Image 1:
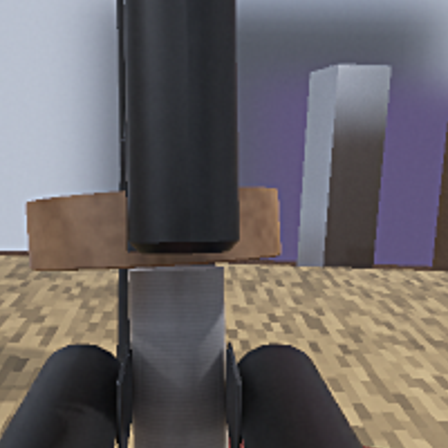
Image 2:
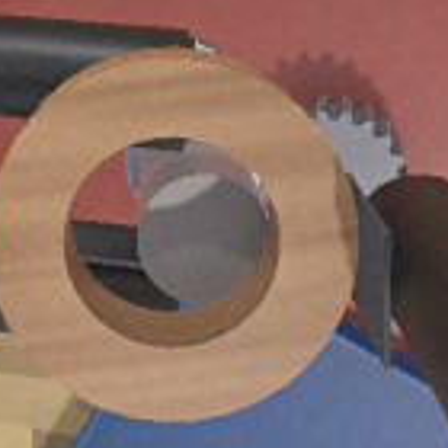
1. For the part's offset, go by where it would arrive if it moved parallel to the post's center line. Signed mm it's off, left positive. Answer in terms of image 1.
3 mm
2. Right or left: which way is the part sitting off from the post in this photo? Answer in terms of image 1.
left
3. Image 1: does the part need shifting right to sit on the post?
yes
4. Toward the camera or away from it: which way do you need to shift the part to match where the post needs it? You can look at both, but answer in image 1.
Away
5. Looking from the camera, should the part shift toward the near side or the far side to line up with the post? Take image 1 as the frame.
Far side
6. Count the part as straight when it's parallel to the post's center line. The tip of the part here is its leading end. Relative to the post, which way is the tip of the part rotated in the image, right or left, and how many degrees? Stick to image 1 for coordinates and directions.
Right, 2 degrees
